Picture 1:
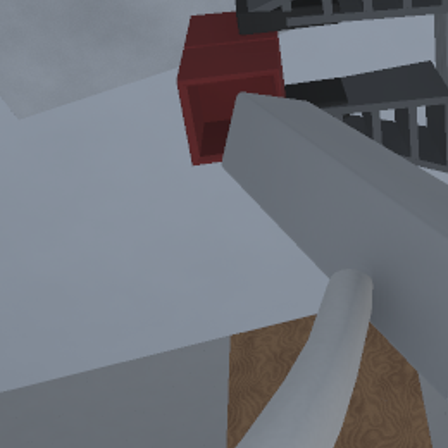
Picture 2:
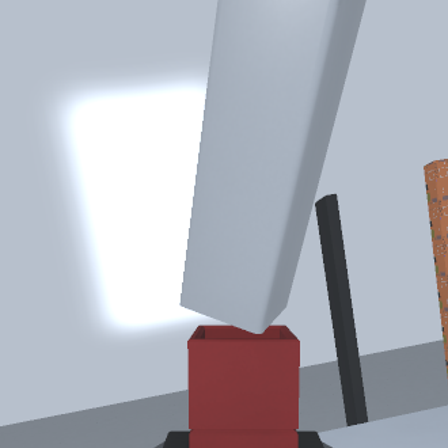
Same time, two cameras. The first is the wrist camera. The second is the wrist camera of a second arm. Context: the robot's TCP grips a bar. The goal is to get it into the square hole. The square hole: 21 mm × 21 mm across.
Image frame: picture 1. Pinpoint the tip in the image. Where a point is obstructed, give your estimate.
[267, 134]

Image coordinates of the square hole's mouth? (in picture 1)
[234, 118]

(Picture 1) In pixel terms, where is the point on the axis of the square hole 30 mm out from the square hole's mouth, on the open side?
[231, 181]

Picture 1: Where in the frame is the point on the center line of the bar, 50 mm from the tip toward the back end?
[347, 197]

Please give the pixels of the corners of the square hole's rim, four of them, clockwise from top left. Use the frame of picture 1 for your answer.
[186, 88], [271, 78], [280, 147], [199, 158]

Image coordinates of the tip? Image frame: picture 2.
[235, 305]

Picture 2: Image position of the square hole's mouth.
[242, 331]

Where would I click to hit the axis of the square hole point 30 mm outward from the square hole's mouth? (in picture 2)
[243, 210]

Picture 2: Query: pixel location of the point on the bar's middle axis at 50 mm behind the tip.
[285, 53]

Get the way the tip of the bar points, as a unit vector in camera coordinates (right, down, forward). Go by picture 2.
[-0.18, 0.87, 0.45]

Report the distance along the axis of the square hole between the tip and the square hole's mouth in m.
0.007 m

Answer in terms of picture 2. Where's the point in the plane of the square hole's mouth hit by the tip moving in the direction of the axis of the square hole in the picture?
[235, 336]

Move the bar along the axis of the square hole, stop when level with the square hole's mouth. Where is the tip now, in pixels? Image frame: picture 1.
[266, 120]

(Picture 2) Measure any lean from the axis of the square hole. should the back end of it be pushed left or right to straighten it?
left

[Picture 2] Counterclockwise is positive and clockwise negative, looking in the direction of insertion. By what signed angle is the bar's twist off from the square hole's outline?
-22°

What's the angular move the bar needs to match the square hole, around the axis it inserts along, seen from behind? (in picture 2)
22 degrees counterclockwise

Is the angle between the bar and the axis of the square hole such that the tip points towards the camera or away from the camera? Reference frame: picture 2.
Away

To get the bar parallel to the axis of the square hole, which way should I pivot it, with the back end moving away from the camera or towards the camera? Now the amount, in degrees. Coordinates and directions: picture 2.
Away, 20 degrees

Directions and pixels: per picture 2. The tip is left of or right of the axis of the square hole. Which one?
Left

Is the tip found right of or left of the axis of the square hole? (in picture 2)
Left

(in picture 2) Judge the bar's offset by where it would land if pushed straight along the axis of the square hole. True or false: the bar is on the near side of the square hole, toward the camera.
True

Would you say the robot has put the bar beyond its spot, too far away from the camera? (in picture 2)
No

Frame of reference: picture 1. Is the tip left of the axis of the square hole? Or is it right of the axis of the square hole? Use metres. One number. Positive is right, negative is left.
0.008

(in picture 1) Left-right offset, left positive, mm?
-8 mm
